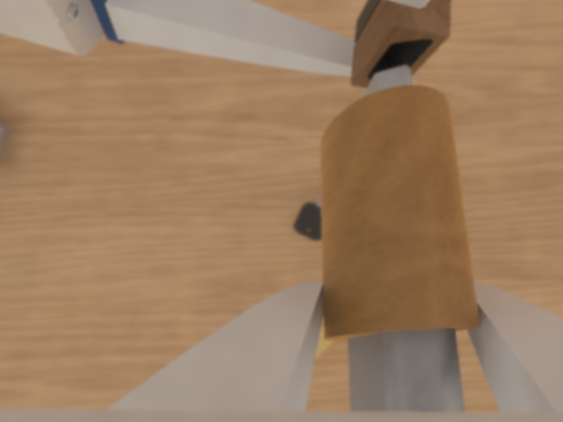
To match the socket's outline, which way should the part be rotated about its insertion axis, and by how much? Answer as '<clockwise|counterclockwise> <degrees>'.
clockwise 2
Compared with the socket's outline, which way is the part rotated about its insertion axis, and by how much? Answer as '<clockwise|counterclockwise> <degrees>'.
counterclockwise 2
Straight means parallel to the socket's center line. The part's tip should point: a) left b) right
b
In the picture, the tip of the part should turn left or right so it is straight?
right
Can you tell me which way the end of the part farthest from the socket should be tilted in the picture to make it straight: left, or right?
Left
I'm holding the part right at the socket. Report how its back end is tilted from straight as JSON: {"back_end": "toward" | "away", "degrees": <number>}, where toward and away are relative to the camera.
{"back_end": "toward", "degrees": 5}
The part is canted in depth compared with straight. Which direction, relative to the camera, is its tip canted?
Away from the camera
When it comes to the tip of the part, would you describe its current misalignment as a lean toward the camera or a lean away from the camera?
Away
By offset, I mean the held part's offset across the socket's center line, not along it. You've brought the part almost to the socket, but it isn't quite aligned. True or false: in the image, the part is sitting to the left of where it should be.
True
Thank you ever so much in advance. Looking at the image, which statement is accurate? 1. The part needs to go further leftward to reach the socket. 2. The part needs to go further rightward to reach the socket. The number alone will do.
2
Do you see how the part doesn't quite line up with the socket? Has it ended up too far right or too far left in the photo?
It's ended up too far left.
